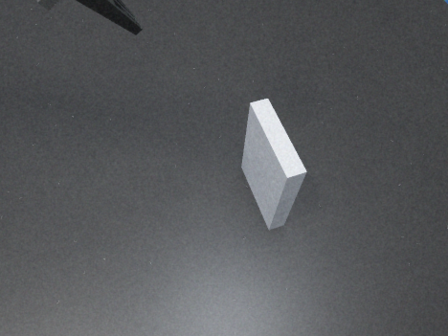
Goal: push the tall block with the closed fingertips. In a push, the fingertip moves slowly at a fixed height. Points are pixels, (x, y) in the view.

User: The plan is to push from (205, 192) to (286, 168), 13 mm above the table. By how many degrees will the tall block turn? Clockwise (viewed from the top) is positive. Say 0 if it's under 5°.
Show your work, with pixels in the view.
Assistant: In the view, it goes mostly right.
The center of mass is at (268, 169). Projected to the push's height, it's at (263, 188).
The push's line passes above the center of mass.
Pushing right, above the center of mass, turns it clockwise.
Answer: 40
